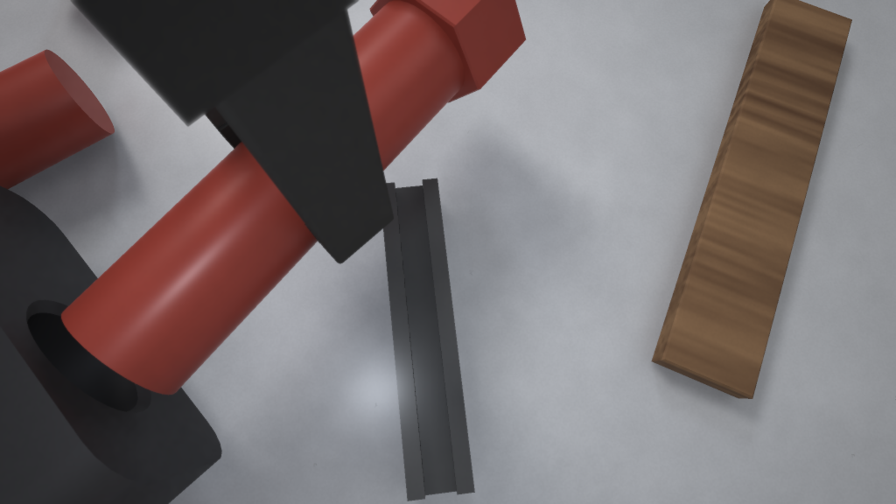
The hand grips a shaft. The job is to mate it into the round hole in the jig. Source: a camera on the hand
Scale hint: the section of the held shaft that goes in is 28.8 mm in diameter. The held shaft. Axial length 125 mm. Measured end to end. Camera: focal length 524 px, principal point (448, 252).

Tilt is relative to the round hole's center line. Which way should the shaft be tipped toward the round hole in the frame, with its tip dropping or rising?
rising
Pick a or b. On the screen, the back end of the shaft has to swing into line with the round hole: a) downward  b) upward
a
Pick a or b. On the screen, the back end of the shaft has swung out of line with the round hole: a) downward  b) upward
b
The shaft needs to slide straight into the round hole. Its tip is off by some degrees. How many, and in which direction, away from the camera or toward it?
5 degrees, toward the camera.
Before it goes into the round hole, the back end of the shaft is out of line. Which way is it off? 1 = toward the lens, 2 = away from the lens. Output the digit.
2
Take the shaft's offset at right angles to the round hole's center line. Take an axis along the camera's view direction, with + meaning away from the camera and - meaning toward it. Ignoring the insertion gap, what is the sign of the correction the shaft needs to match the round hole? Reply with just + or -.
+
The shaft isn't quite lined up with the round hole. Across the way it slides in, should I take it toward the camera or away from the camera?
away
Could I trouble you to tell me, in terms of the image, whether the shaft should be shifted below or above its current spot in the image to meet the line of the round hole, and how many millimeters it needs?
Above, 3.3 mm
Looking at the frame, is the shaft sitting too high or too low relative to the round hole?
Too low
